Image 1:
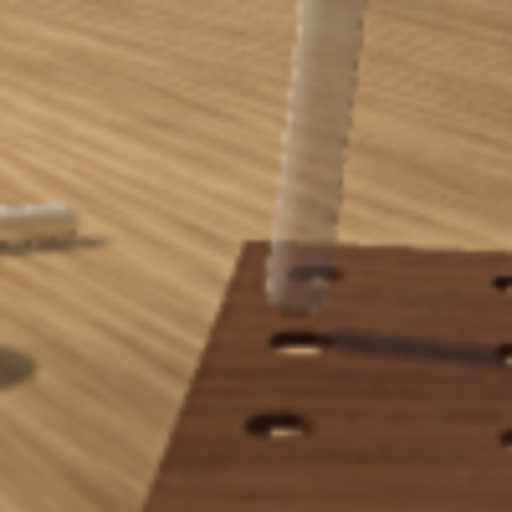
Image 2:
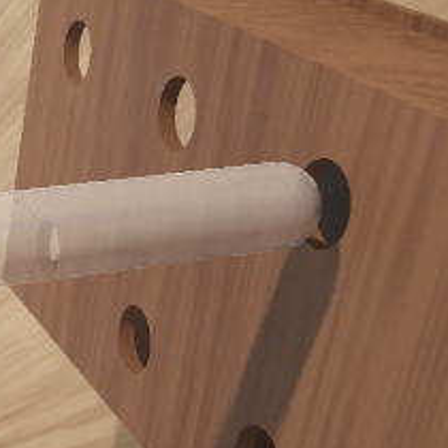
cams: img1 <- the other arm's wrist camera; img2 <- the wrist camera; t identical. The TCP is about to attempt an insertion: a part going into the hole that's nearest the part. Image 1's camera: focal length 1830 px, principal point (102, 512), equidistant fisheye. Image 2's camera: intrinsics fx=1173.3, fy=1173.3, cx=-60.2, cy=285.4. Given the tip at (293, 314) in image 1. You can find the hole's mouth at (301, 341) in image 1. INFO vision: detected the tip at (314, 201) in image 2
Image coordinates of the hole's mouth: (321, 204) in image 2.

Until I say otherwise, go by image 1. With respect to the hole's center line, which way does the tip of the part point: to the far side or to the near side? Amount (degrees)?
1 degree to the far side
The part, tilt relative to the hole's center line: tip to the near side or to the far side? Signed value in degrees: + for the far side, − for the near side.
1
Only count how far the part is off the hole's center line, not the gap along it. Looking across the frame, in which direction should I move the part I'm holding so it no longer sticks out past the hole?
To the right.
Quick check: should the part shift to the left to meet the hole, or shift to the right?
It should shift to the right.
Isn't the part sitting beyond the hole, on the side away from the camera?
Yes
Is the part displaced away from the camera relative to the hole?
Yes
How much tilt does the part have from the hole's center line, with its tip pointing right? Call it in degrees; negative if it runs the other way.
-6
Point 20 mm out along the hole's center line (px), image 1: (303, 206)
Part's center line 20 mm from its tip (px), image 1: (311, 181)
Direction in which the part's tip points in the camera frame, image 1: [-0.08, 0.89, 0.45]
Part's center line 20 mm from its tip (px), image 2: (132, 223)
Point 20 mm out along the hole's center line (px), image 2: (150, 206)
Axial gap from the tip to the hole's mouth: 3.1 mm
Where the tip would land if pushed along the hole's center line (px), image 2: (339, 201)
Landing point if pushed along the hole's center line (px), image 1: (293, 334)
